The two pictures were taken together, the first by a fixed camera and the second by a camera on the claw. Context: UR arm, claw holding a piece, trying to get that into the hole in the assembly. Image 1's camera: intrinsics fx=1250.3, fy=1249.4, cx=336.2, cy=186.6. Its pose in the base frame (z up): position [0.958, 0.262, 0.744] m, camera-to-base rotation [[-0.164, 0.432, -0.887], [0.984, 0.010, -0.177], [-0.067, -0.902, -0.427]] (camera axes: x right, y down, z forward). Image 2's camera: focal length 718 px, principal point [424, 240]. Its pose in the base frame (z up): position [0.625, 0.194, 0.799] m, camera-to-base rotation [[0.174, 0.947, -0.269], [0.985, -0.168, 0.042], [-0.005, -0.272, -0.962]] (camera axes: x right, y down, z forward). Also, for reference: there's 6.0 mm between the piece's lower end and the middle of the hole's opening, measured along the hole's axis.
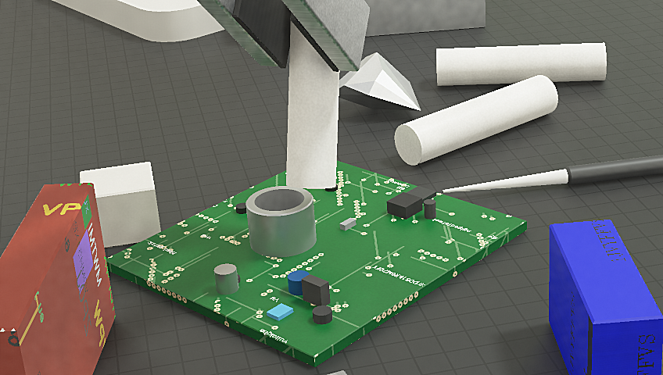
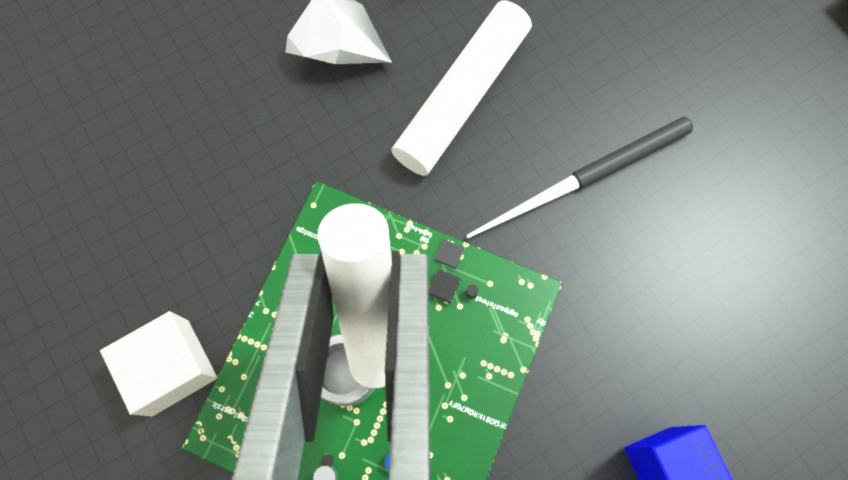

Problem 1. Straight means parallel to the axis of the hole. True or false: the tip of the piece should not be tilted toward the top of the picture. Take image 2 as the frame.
False
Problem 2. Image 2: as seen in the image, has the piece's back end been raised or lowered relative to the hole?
it's been raised.
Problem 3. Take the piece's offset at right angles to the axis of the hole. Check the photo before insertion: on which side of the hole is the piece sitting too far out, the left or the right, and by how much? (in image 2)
The right, 11.3 mm
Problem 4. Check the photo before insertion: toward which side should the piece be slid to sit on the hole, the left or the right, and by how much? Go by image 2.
The left, 11.3 mm
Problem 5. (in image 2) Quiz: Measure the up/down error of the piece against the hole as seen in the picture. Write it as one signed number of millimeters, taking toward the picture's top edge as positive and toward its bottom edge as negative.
+0.8 mm
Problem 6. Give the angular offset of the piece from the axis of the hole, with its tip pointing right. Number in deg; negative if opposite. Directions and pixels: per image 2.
1
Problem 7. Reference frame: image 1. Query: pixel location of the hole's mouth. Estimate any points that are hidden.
[279, 199]
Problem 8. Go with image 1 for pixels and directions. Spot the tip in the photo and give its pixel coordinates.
[310, 185]
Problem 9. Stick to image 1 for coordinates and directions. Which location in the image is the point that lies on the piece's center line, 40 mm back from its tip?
[314, 61]
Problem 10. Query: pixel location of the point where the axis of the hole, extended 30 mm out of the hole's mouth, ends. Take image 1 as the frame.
[271, 115]
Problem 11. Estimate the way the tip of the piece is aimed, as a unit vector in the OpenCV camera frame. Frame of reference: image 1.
[-0.03, 0.99, 0.13]
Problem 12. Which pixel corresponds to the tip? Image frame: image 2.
[375, 363]
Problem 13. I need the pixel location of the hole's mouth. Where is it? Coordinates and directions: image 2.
[341, 368]
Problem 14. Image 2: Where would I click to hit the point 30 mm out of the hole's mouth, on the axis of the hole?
[329, 357]
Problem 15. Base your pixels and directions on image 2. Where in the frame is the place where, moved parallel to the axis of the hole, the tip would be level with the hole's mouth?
[376, 365]
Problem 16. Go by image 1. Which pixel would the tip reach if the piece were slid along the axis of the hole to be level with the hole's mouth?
[312, 201]
